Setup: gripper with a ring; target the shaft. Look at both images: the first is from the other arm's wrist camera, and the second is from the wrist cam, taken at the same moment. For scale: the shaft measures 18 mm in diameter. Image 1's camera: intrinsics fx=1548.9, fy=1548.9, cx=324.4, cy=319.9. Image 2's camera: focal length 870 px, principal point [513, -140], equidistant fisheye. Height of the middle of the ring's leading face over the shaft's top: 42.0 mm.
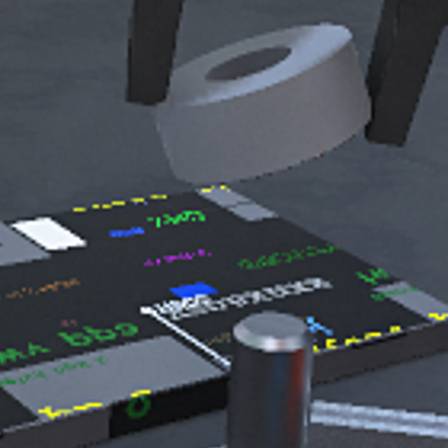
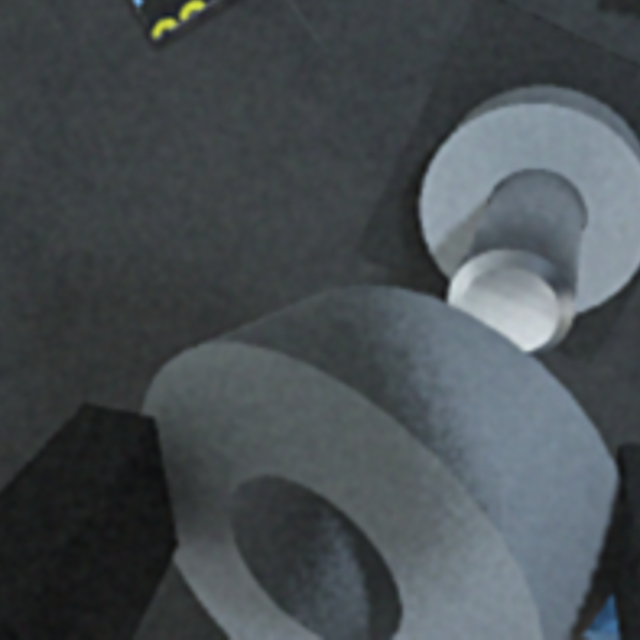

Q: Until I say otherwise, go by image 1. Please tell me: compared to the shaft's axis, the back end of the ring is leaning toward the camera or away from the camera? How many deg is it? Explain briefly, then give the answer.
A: If it were straight, the ring would be seen about 73° from end-on
It's seen about 73° from end-on
Its back end leans 73 - 73 = 0°
=> 0 deg
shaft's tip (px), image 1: [274, 325]
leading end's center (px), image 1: [272, 140]
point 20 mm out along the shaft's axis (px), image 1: [281, 240]
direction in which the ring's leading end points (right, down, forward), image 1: [0.28, 0.87, 0.40]
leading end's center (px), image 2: [420, 481]
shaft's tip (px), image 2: [509, 311]
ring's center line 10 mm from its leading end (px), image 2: [359, 529]
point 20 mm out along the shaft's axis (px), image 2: [489, 380]
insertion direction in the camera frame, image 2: [0.11, 0.06, 0.99]
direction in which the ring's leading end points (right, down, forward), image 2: [0.47, 0.09, 0.88]
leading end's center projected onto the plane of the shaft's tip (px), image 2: [483, 309]
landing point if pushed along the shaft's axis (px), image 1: [258, 324]
